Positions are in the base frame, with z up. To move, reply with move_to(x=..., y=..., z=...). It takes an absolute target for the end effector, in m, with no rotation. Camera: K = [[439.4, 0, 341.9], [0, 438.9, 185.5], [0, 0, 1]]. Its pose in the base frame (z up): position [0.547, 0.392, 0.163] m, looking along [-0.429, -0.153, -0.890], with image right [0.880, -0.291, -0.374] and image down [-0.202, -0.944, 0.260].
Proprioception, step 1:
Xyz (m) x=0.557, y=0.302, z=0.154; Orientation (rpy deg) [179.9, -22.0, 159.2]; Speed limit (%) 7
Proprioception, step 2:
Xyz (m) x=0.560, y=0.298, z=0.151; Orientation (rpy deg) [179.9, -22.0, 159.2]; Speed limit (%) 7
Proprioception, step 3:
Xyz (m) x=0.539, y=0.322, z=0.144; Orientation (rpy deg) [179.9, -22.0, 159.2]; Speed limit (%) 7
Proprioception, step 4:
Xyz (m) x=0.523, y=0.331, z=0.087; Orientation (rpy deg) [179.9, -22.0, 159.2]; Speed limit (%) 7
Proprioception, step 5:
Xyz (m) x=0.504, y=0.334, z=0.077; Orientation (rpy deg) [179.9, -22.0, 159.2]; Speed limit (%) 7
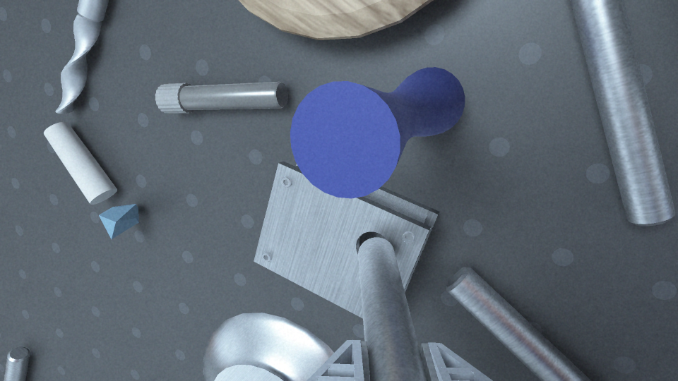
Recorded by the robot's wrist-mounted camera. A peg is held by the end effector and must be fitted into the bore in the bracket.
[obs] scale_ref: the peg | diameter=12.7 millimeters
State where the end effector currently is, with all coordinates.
x=0.504, y=0.334, z=0.077
